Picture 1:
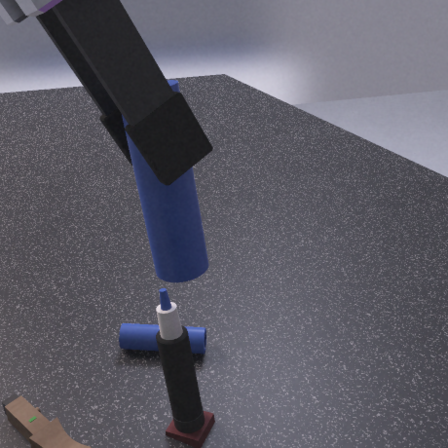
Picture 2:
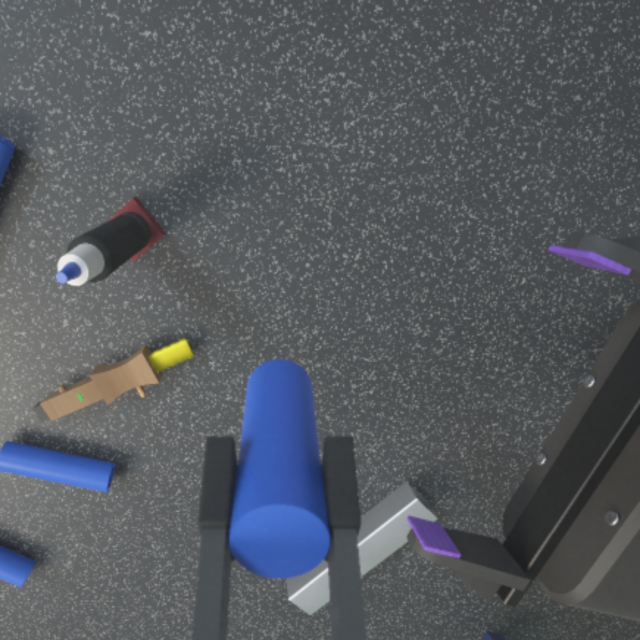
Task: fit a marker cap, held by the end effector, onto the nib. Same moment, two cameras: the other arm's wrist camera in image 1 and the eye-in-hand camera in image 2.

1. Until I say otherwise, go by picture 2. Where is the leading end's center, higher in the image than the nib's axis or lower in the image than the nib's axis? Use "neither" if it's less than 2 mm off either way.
lower
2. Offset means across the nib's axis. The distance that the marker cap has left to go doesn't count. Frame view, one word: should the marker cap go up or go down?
up
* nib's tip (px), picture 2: (61, 277)
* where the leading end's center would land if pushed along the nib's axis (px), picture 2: (284, 327)
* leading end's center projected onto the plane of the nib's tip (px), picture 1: (204, 388)
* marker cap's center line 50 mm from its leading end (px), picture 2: (279, 528)
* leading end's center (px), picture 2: (279, 388)
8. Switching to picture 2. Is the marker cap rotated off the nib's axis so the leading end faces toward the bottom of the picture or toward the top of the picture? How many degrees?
up, 1°
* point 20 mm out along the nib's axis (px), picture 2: (32, 296)
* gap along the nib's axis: 44 mm
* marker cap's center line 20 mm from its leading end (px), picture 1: (170, 207)
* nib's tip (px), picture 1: (162, 289)
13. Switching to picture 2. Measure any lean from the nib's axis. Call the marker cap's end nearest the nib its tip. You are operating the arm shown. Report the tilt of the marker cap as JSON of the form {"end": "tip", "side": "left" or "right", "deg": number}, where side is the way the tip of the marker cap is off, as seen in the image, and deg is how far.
{"end": "tip", "side": "left", "deg": 2}
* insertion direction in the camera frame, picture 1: [0.17, 0.93, 0.33]
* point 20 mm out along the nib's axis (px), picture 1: (154, 251)
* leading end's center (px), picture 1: (182, 268)
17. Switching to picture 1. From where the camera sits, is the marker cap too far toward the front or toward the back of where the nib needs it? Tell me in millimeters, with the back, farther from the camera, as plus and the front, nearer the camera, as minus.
-69 mm
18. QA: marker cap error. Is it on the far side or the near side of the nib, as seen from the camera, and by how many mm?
Near side, 69 mm
